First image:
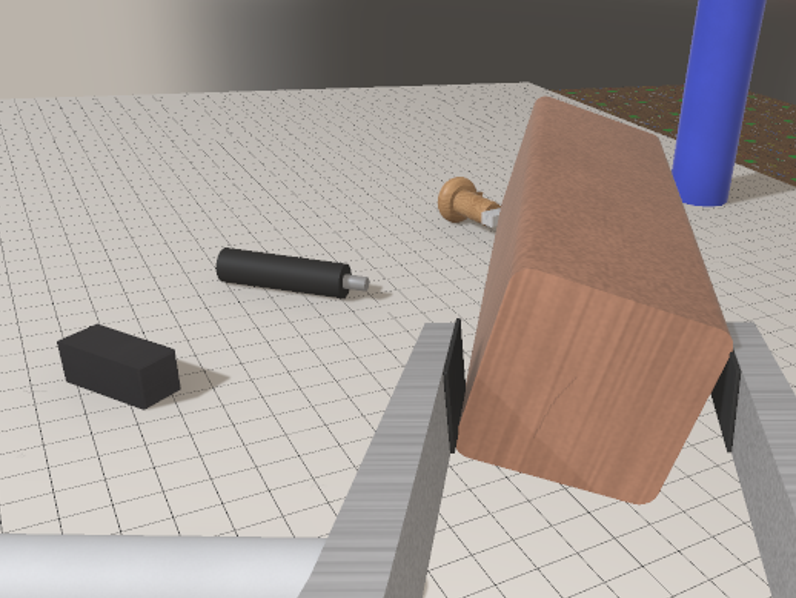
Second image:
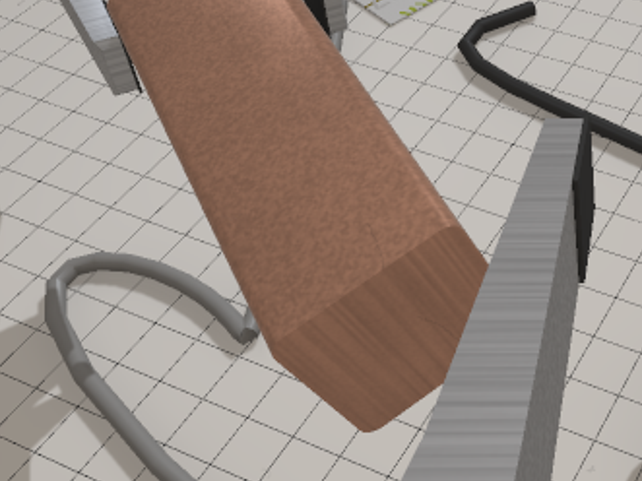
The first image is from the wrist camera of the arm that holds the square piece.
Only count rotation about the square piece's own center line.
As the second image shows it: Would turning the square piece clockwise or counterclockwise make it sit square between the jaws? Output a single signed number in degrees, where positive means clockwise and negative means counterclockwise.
+20
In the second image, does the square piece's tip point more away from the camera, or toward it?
Toward
